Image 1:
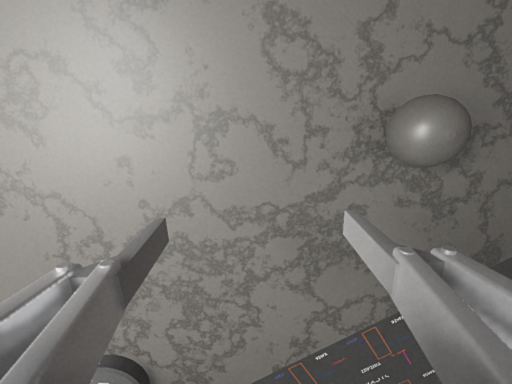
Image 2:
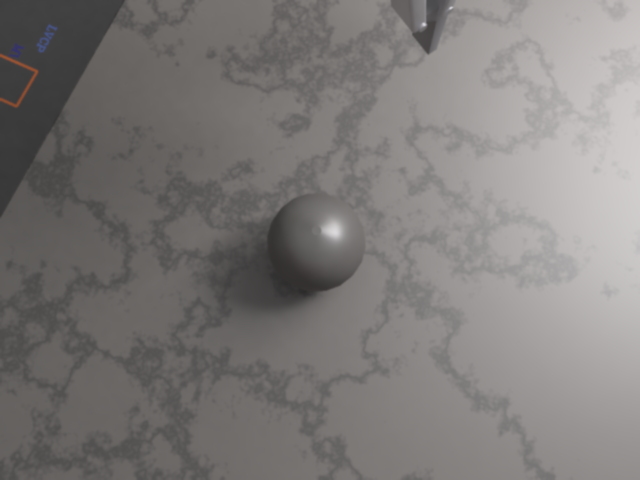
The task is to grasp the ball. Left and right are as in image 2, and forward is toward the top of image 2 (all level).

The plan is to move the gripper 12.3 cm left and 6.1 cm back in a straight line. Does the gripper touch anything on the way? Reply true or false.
false
